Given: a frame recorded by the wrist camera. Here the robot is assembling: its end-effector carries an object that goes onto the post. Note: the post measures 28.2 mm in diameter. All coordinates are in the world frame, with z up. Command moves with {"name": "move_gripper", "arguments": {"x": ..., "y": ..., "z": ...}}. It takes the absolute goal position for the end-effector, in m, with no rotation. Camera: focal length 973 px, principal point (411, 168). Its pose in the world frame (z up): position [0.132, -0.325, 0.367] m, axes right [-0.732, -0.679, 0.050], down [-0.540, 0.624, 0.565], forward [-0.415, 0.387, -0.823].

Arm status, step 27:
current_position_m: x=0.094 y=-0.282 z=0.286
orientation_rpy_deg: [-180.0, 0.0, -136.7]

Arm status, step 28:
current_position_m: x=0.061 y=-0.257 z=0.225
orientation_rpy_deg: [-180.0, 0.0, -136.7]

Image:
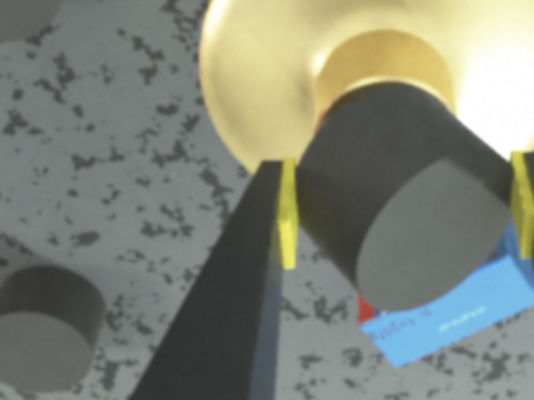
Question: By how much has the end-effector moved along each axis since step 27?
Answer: x=-0.033 y=0.025 z=-0.061
